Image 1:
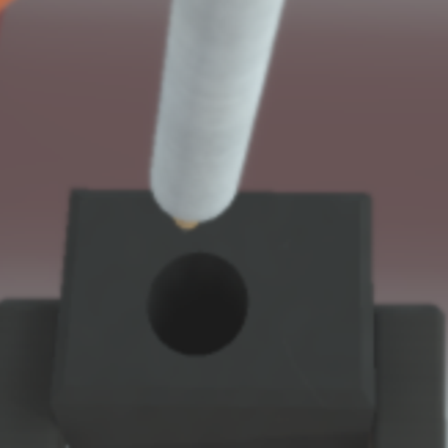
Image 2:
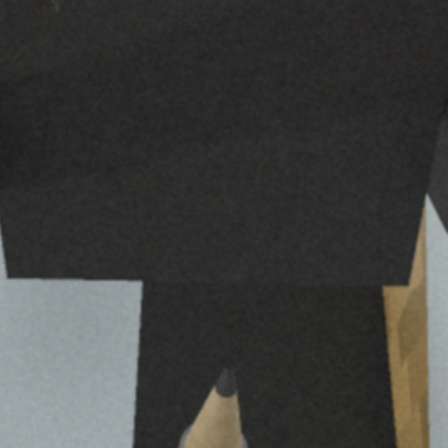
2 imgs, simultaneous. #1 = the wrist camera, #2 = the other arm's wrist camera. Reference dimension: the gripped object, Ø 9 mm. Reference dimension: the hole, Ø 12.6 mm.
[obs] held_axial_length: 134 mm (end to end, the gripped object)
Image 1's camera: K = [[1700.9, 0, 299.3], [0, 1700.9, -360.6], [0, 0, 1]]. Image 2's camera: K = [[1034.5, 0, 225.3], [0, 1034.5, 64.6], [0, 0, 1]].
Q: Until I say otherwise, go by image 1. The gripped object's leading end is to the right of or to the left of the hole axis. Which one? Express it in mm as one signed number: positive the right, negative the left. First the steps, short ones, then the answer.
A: Leading end at [184, 228], hole at [197, 303]
Gap along the axis ≈ 26.6 mm
Pushed straight in, it lands at [193, 301]
Its miss has a component of 4.2 px to the left
Scale that way ≈ 8.13 px/mm
Offset = 4.2 / 8.13 = 0.5 mm
Final answer: -0.5
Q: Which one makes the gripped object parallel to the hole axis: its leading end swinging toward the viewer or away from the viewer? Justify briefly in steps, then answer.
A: If it were straight, the gripped object would be seen about 19° from end-on
It's seen about 18° from end-on
Its tail end leans 19 - 18 = 1° toward the viewer, so its leading end points away from the viewer
Final answer: Toward
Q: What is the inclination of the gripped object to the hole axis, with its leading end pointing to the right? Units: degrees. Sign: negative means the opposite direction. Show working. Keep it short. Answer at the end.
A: Leading end at [184, 228]
50 mm back along its center line: [218, 48]
If it were straight, that would be at [162, 34]
The difference has a component of 53.8 px to the right
At about 11.39 px/mm, that's 53.8 / 11.39 = 4.7 mm
Its tail end leans asin(4.7 / 50) = 5° that way, so its leading end points to the left
Final answer: -5
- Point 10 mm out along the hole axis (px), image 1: [194, 277]
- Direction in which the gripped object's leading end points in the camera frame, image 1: [-0.11, 0.59, 0.80]
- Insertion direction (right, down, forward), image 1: [-0.01, 0.61, 0.79]
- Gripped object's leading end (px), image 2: [229, 367]
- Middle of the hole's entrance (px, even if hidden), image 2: [231, 212]
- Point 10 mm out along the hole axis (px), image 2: [228, 276]
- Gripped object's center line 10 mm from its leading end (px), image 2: [219, 418]
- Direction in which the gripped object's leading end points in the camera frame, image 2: [0.12, -0.81, -0.57]
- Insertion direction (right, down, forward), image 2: [0.02, -0.81, -0.59]
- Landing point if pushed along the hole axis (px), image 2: [236, 211]
